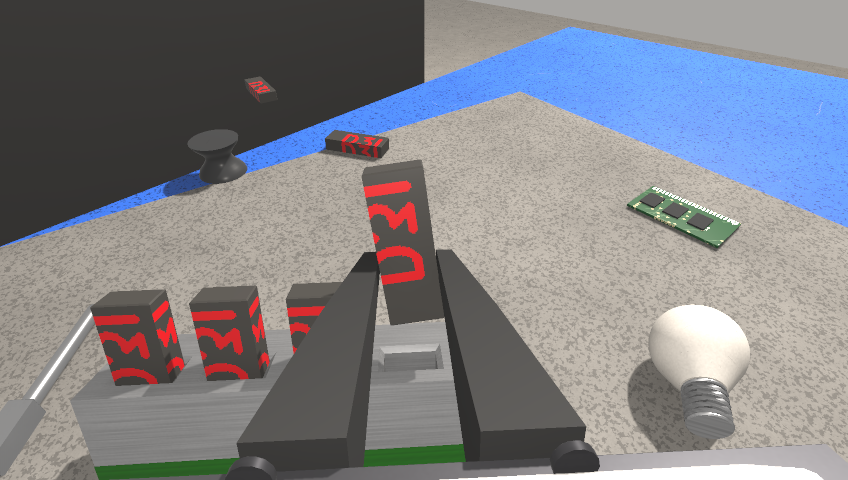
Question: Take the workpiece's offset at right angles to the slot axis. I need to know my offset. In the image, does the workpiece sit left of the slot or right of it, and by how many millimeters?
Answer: Right of it, 2.4 mm
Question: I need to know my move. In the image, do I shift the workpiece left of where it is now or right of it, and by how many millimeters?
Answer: Left of it, 2.4 mm
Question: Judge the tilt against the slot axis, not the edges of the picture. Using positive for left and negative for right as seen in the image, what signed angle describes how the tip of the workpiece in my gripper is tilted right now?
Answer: -7°
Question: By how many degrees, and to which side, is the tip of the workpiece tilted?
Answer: 7° to the right
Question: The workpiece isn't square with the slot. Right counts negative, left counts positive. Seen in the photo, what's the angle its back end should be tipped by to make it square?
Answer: -7°
